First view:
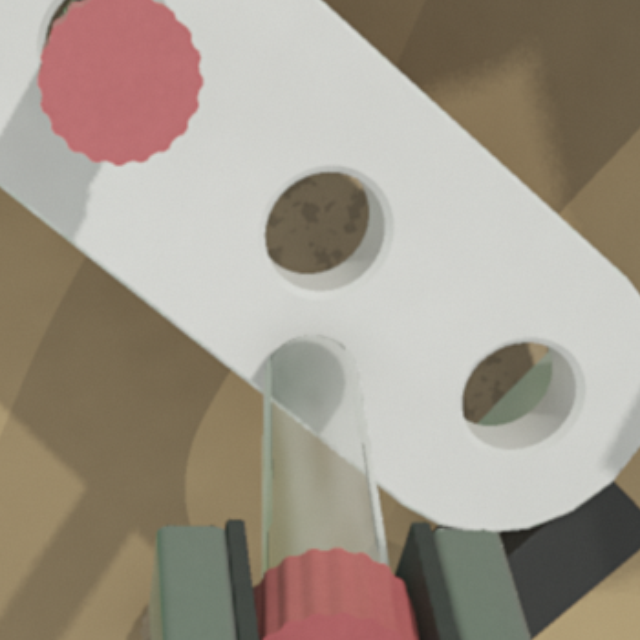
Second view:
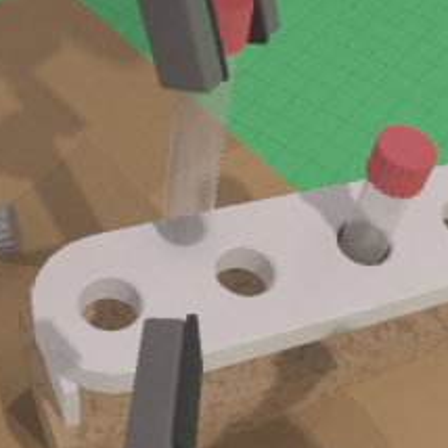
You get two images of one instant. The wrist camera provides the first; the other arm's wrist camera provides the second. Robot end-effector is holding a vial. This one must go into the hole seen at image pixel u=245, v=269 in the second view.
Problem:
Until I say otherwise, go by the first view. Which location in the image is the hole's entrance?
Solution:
(326, 234)
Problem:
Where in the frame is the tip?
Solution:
(310, 375)
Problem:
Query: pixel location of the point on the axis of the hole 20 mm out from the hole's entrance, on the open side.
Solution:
(370, 284)
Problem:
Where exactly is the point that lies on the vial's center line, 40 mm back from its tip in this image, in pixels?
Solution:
(326, 591)
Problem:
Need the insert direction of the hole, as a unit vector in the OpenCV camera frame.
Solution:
[0.00, -0.40, 0.92]
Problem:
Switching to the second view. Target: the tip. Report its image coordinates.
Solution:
(185, 230)
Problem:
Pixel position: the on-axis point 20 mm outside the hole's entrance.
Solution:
(264, 203)
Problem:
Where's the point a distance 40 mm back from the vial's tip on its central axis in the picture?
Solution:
(208, 56)
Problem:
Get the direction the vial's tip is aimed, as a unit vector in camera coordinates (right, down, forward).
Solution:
[-0.18, 0.70, 0.69]
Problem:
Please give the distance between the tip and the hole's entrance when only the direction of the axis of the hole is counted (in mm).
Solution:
1 mm
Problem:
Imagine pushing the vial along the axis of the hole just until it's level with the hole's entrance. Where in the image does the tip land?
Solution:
(185, 233)
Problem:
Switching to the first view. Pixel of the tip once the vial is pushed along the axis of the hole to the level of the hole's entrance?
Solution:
(309, 372)
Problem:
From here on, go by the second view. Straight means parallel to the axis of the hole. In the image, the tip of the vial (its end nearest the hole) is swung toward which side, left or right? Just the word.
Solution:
right
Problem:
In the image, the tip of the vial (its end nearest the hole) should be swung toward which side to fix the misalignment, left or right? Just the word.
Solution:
left
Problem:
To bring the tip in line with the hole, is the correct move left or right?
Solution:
right
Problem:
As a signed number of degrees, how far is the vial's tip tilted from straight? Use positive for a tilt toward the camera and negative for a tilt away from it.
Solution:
+10°
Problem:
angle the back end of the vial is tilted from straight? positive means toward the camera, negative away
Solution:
-10°
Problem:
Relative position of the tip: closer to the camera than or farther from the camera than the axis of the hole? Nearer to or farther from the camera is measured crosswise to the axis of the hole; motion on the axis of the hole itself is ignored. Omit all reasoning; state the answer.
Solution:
farther
